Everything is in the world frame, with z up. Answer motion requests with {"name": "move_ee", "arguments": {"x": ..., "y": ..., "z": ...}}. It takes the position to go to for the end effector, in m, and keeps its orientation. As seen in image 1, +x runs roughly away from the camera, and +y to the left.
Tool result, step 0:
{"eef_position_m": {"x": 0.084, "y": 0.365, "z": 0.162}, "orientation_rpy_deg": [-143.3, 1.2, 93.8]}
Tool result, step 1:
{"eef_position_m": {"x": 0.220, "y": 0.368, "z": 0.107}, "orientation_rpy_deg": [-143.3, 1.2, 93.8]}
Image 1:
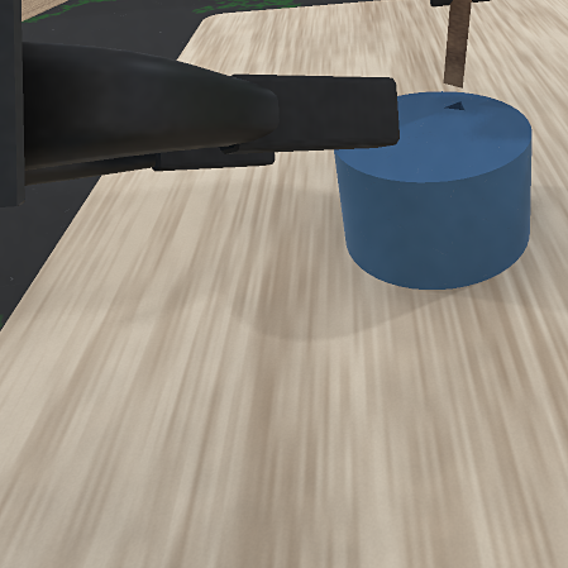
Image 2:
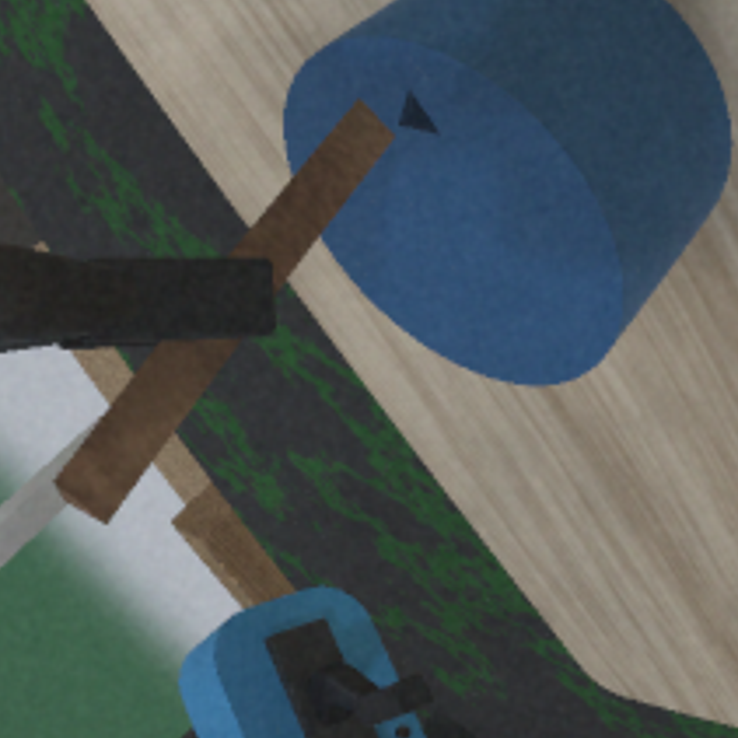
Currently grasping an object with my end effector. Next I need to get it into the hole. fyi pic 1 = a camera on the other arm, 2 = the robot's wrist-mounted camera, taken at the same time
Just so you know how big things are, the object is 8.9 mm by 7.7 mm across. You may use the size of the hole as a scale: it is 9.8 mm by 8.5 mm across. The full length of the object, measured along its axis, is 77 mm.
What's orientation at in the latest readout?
[-143.3, 1.2, 93.8]

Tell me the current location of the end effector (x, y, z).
{"x": 0.220, "y": 0.368, "z": 0.107}

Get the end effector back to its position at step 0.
{"name": "move_ee", "arguments": {"x": 0.084, "y": 0.365, "z": 0.162}}
